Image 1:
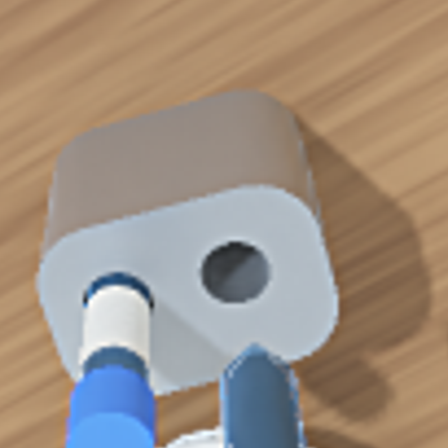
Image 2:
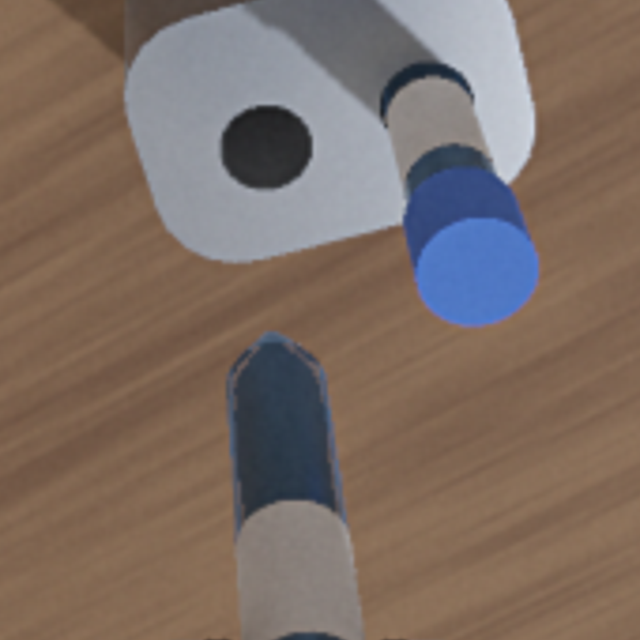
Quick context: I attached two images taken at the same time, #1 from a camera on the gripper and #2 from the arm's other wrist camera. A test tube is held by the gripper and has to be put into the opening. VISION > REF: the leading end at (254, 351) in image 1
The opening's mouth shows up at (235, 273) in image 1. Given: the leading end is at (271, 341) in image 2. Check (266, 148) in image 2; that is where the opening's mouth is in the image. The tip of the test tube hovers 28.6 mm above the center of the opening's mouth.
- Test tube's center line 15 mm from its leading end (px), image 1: (262, 424)
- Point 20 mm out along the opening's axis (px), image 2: (277, 242)
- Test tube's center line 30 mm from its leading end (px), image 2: (293, 548)
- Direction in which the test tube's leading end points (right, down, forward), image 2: [0.00, -0.45, 0.90]
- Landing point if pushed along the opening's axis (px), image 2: (256, 194)
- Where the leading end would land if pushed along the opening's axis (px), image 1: (242, 238)
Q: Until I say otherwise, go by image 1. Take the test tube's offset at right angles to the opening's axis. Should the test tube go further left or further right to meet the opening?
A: left
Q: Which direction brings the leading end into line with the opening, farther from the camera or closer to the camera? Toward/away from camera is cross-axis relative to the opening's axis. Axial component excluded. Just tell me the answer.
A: Farther
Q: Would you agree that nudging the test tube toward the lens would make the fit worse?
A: Yes
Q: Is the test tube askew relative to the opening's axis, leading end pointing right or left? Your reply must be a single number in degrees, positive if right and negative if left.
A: 0
